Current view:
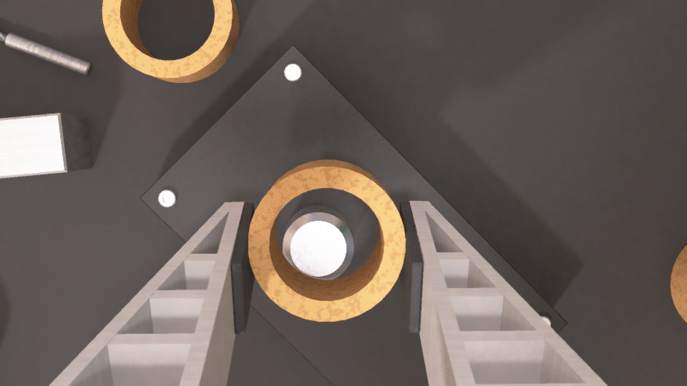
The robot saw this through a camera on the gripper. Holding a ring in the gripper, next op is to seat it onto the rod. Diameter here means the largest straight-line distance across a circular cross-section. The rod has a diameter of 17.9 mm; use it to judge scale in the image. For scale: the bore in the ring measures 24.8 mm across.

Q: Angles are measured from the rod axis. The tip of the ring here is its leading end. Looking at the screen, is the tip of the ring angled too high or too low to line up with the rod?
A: Too high

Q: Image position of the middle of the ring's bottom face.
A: (327, 229)

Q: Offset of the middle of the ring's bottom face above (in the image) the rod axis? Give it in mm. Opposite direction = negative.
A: 5.3

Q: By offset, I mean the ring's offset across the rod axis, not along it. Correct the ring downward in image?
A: Yes

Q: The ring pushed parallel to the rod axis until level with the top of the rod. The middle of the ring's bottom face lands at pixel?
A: (327, 227)

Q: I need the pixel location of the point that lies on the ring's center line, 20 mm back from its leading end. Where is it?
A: (326, 244)

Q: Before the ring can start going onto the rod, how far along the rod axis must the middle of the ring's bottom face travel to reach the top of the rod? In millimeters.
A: Can't tell exactly from nearly end-on: probably 0 to 14 mm. A look from the side would settle it.

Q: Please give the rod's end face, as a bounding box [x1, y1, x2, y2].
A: [290, 221, 345, 276]

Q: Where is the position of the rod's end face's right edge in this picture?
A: (346, 248)

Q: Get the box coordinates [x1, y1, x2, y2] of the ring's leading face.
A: [257, 160, 397, 297]

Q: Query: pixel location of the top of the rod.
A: (318, 248)

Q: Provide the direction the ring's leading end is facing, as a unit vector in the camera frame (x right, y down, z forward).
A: [-0.01, -0.12, 0.99]

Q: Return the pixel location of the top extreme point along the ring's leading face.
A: (327, 159)

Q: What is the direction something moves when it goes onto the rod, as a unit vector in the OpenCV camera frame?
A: [-0.04, -0.08, 1.00]

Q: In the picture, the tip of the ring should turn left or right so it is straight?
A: left

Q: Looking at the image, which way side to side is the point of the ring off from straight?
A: Right
